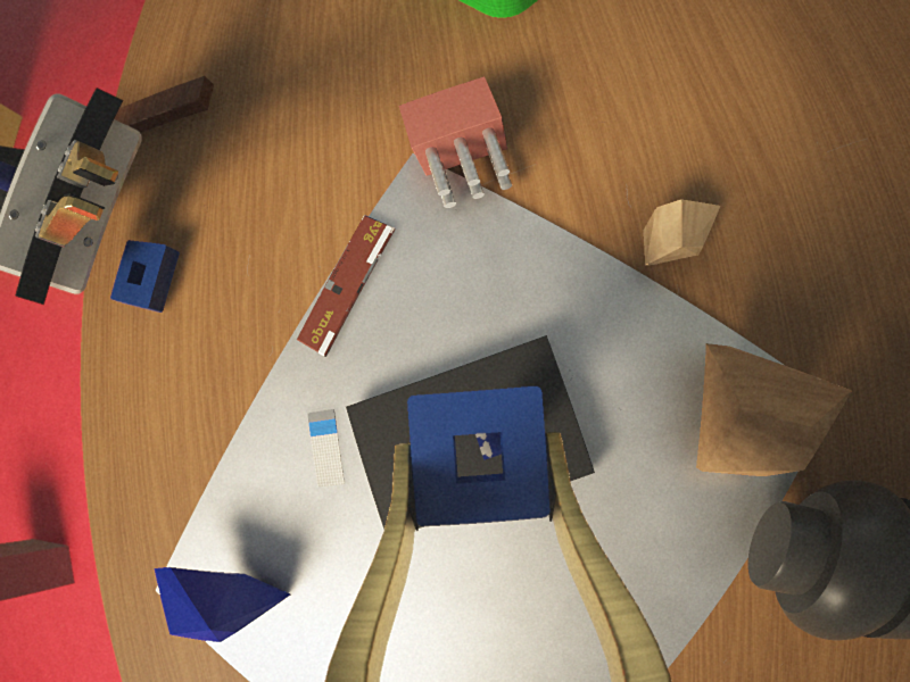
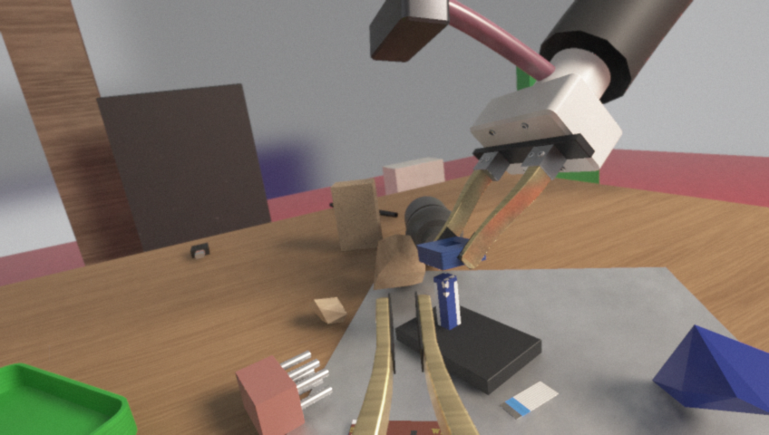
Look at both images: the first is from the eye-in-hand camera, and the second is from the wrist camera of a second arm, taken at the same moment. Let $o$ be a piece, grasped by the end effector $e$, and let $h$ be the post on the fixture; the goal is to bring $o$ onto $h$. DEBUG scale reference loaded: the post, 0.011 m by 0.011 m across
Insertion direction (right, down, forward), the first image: [0.18, 0.16, 0.97]
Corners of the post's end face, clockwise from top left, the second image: (433, 277), (444, 271), (456, 275), (445, 281)
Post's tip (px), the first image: (496, 436)
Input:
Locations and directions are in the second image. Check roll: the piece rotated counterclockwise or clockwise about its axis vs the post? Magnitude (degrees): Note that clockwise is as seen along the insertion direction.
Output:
Clockwise, 14 degrees
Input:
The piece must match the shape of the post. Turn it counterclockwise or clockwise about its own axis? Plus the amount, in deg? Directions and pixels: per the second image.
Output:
Counterclockwise, 14 degrees
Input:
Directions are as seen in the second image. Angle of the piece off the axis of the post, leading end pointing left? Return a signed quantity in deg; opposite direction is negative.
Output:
-1
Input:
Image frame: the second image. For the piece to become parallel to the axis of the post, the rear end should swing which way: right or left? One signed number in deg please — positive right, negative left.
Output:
1
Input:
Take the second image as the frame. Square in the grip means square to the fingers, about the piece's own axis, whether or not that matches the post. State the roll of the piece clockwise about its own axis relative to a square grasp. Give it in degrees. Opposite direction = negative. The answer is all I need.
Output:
0
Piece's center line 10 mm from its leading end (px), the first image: (479, 457)
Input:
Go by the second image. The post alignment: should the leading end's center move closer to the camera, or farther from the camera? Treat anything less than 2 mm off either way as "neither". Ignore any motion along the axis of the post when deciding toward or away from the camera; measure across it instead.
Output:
neither
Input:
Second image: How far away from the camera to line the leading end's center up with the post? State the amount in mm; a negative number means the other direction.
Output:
1
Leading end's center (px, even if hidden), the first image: (478, 453)
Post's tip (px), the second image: (444, 276)
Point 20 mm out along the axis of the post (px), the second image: (442, 248)
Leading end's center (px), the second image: (451, 260)
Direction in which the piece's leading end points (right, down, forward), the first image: [0.04, 0.11, 0.99]
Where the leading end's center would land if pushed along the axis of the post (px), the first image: (484, 450)
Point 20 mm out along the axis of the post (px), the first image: (487, 438)
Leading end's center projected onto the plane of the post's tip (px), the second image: (452, 276)
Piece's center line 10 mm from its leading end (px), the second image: (449, 245)
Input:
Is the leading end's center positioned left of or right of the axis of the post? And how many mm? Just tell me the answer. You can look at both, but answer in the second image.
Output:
Right, 5 mm
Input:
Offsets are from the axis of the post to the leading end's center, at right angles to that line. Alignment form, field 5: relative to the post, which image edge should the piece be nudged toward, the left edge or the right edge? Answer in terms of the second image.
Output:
Left edge
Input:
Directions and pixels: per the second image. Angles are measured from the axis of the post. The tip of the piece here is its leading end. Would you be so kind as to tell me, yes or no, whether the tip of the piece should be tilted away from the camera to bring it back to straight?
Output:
Yes
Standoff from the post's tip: 12 mm
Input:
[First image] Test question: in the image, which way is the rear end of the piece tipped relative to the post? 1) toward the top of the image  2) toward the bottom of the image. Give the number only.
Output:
2
